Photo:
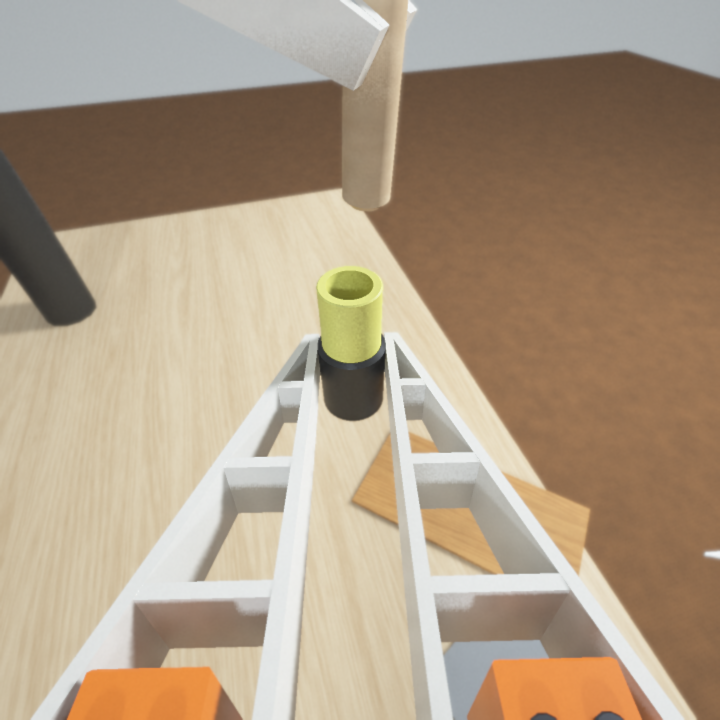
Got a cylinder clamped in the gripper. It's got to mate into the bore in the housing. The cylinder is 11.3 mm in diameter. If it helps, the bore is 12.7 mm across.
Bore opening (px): (349, 284)
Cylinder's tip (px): (365, 203)
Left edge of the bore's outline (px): (325, 285)
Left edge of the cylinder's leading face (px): (349, 202)
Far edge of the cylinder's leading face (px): (365, 195)
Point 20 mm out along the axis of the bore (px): (346, 214)
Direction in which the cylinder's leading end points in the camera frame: [-0.03, 0.67, 0.74]
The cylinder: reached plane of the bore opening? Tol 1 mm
No
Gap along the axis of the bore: 20.1 mm
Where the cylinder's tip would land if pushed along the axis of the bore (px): (365, 273)
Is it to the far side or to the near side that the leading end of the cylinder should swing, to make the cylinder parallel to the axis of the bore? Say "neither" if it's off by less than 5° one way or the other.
neither
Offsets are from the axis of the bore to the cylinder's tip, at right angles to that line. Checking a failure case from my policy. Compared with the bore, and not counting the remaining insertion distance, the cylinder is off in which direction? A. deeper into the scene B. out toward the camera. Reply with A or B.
A
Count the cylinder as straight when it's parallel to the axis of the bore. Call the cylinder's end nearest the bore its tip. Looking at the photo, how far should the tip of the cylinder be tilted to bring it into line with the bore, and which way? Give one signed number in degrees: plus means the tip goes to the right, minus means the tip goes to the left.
3°
